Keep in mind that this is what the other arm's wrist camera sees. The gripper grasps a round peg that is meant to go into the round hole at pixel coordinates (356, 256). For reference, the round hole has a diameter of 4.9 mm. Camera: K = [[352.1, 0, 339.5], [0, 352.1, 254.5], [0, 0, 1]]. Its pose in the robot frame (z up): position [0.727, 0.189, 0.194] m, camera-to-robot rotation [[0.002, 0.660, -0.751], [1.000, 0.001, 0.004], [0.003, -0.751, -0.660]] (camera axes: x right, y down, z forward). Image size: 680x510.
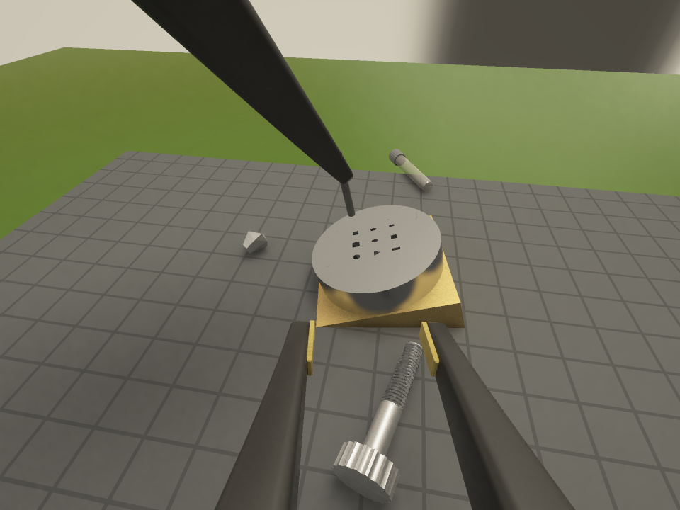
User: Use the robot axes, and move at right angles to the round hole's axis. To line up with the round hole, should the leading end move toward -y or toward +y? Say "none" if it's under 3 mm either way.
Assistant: -y

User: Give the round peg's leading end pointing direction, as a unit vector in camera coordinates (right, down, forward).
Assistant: [0.19, 0.64, 0.75]

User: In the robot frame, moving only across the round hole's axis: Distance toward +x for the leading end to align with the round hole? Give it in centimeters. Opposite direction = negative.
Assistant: -1.33

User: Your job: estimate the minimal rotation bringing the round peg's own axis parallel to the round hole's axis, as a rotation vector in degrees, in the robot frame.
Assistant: [4, -8, -2]

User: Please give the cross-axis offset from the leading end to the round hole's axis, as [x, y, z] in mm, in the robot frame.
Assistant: [-13.3, -7.1, -2.0]

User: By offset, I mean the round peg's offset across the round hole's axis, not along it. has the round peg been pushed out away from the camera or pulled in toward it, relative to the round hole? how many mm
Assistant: pulled in toward the camera, 14.3 mm

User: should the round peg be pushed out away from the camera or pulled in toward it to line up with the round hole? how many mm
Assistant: pushed out away from the camera, 14.3 mm

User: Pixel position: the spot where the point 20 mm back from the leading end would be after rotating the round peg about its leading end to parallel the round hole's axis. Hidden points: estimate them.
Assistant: (343, 185)

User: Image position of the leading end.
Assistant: (351, 214)

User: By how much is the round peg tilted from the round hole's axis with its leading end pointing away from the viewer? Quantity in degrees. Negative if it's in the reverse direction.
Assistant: +9

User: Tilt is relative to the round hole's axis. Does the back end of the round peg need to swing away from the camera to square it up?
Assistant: Yes

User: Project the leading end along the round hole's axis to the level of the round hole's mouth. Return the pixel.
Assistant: (367, 267)

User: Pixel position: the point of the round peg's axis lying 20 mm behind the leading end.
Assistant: (345, 188)

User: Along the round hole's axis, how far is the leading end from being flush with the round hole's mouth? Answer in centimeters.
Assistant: 4.46 cm
